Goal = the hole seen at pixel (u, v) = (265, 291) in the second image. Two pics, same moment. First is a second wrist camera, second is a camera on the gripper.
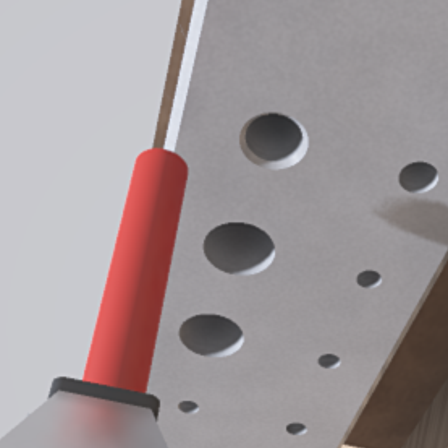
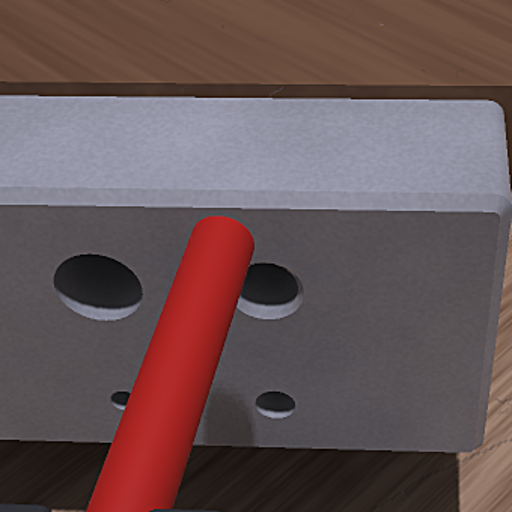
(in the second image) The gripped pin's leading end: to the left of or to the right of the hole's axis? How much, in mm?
6.5 mm left

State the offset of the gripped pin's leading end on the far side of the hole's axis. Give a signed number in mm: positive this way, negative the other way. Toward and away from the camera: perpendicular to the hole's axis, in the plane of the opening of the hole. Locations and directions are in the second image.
-15.0

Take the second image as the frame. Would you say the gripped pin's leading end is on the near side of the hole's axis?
yes

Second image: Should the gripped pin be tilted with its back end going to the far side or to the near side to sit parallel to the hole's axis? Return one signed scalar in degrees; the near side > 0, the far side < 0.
1

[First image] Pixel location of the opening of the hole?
[273, 141]

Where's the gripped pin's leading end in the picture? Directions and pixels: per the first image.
[162, 164]

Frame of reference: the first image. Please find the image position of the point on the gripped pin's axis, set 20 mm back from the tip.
[140, 266]

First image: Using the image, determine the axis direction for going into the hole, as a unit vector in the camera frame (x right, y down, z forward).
[0.06, -0.74, 0.67]

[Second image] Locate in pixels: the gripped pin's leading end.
[224, 236]

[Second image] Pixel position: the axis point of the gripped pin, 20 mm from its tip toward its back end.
[185, 349]

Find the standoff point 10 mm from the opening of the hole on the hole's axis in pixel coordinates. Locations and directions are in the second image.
[258, 341]

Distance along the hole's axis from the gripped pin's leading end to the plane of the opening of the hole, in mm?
7.4 mm

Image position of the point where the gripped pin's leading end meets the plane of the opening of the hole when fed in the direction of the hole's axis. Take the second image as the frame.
[231, 200]

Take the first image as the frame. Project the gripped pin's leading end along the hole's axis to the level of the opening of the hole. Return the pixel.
[169, 134]
